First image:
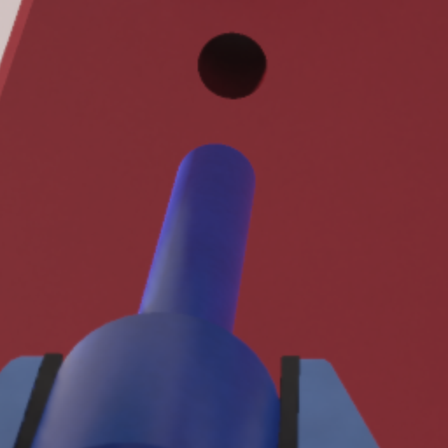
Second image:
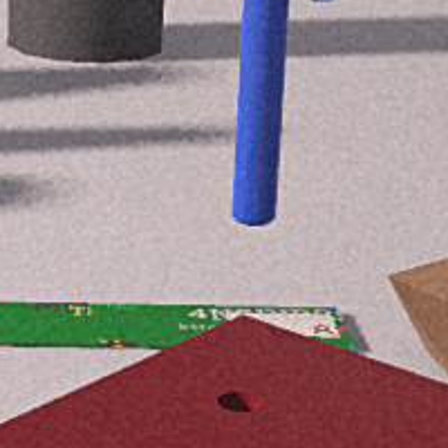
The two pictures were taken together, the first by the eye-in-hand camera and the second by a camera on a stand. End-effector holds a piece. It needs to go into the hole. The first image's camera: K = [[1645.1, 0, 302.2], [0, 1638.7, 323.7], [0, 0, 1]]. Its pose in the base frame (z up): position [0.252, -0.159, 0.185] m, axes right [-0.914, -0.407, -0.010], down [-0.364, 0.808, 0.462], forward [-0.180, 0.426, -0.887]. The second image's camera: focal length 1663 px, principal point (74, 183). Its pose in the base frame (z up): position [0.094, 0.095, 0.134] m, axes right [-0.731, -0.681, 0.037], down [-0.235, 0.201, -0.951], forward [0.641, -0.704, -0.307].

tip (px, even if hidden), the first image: (216, 177)
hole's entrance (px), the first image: (232, 66)
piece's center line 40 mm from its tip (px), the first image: (170, 391)
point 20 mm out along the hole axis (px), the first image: (222, 134)
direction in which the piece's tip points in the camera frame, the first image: [0.03, -0.44, 0.90]
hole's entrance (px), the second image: (239, 401)
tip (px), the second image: (253, 221)
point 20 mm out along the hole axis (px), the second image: (248, 286)
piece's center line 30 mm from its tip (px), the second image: (264, 30)
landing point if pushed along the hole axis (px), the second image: (240, 401)
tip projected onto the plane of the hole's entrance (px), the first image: (233, 65)
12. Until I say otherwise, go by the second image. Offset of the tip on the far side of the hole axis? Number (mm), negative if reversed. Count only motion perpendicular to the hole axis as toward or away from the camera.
0.0
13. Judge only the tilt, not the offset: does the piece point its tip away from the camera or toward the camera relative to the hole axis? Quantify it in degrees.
toward, 2°
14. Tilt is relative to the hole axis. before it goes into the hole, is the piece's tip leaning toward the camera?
yes
